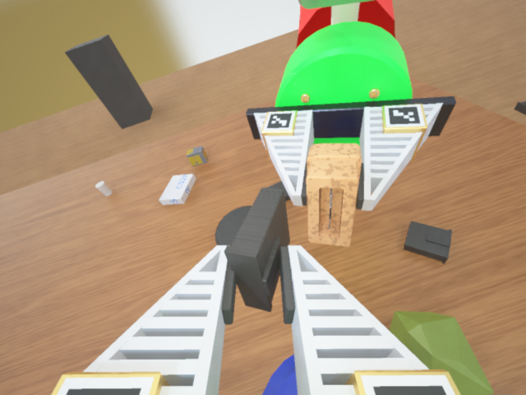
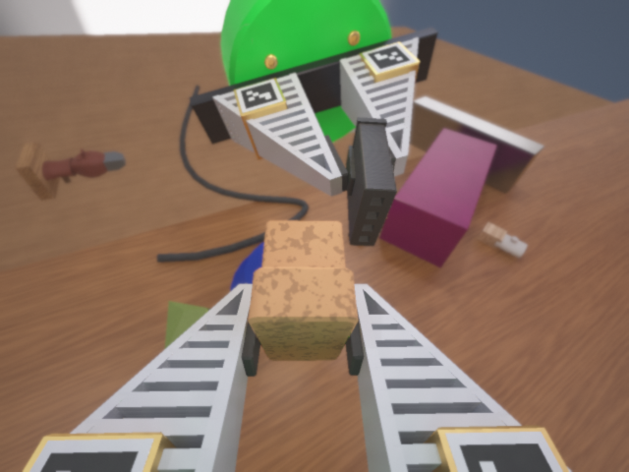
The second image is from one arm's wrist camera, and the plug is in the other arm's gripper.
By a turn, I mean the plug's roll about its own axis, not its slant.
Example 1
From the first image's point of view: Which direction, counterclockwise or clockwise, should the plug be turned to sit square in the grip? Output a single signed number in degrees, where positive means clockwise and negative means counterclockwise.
10.1
